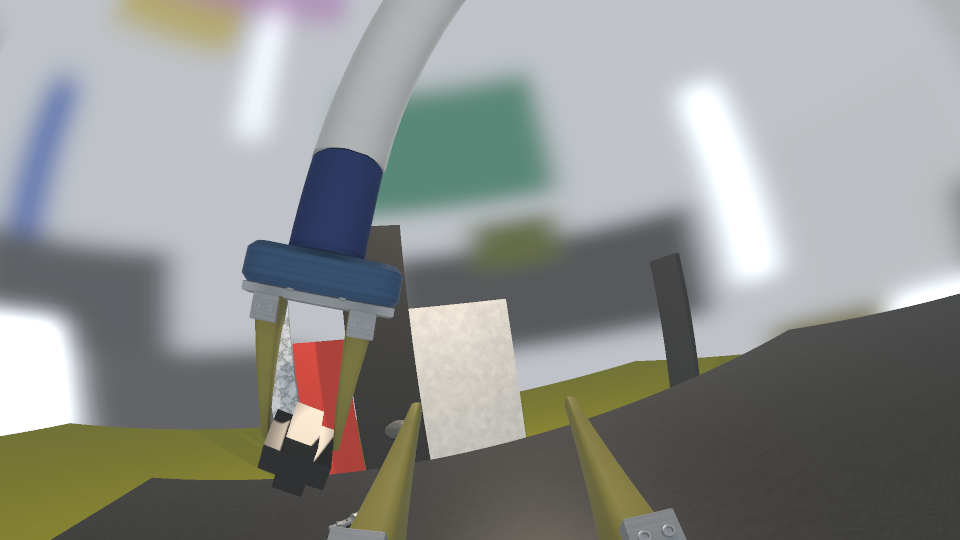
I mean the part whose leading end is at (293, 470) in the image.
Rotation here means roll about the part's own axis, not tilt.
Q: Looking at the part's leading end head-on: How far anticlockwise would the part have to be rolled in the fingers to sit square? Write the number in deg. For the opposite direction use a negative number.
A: 13
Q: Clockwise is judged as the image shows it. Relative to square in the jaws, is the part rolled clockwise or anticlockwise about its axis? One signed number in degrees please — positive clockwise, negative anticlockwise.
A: 13
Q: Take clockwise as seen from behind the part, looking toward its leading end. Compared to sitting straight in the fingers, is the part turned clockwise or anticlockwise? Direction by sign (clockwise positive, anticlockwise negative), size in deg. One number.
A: -13
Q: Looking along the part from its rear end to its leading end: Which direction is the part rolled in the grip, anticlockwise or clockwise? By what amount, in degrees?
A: anticlockwise, 13°
